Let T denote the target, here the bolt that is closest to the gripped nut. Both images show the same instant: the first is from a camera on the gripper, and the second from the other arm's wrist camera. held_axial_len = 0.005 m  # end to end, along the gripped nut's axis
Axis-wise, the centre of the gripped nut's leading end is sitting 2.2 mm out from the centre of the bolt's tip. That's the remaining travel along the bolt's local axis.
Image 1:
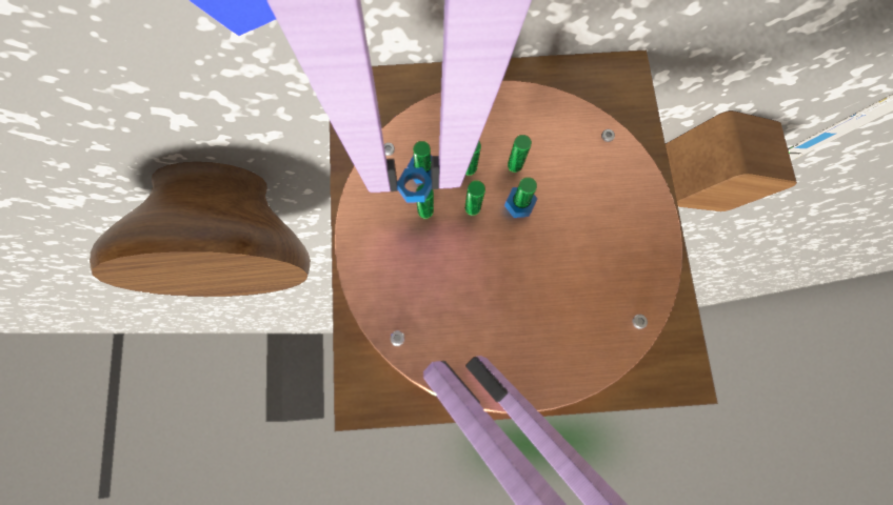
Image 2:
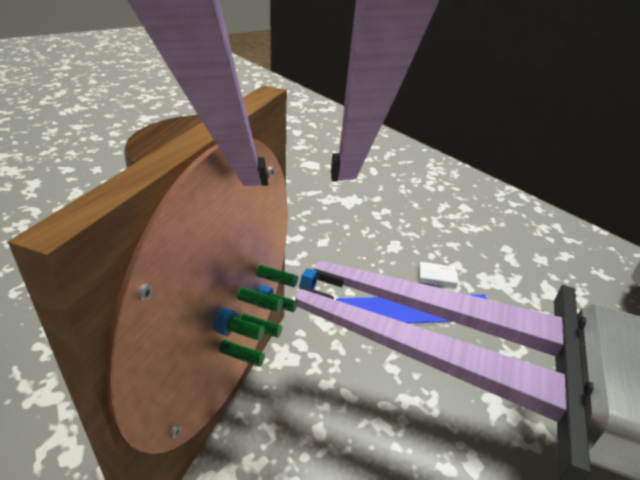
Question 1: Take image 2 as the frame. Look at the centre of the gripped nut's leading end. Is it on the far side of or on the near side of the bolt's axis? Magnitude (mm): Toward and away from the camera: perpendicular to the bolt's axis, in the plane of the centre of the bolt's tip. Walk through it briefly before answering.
Image 2: leading end at (303, 279), bolt at (296, 281)
Image 1: leading end at (414, 188), bolt at (424, 191)
Let g be the gap along the axis, d the offset away from image 2's camera, and s the offset downward in image 2
s ≈ -1.8 mm
In image 2 it looks 2.9 mm out along the axis: 0.96 g + 0.29 d = 2.9
In image 1 it looks -3.1 mm across the axis (right is positive): -0.74 d + 0.67 s = -3.1
Solving: g = 2.2 mm, d = 2.6 mm
=> Far side, 2.6 mm
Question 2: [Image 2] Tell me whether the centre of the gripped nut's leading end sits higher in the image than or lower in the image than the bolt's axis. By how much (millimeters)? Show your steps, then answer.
Leading end at (303, 279), bolt at (296, 281)
Gap along the axis ≈ 2.2 mm
Pushed straight on, it lands at (298, 278)
Its miss has a component of 4.2 px toward the top of the picture
Scale that way ≈ 2.26 px/mm
Offset = 4.2 / 2.26 = 1.9 mm
=> Higher, 1.9 mm
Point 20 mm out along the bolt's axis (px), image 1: (423, 166)
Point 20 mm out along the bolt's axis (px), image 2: (338, 294)
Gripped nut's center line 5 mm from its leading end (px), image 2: (313, 282)
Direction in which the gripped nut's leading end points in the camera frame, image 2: [-0.92, -0.28, 0.26]
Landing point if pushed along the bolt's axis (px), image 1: (415, 191)
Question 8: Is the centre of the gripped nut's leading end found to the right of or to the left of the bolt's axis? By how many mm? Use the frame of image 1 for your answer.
Left, 3.1 mm
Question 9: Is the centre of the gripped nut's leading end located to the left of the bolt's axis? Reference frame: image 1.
Yes
